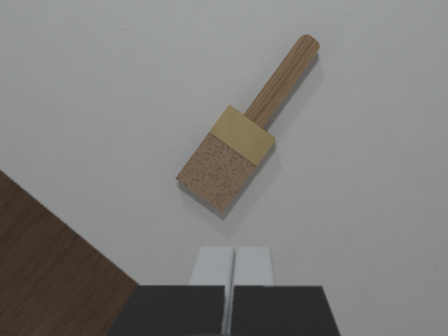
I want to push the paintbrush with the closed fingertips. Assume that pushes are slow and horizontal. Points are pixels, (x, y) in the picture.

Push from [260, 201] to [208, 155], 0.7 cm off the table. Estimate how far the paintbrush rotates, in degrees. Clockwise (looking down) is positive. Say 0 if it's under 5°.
30
